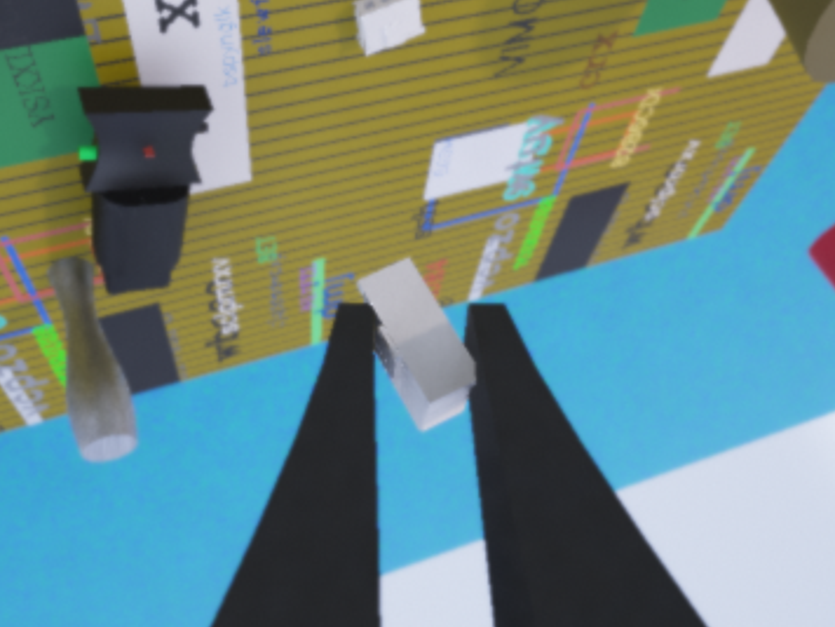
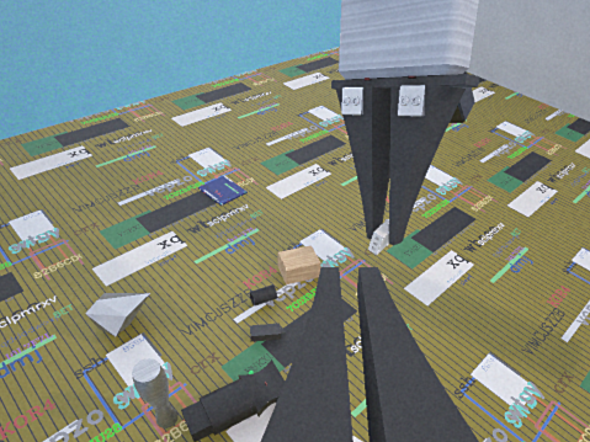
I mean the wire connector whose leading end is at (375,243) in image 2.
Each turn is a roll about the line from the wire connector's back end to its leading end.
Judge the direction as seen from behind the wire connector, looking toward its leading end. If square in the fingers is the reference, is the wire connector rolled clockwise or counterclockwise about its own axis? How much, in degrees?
Counterclockwise, 27 deg
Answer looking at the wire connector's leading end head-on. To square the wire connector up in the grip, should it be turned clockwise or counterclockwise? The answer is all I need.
Counterclockwise
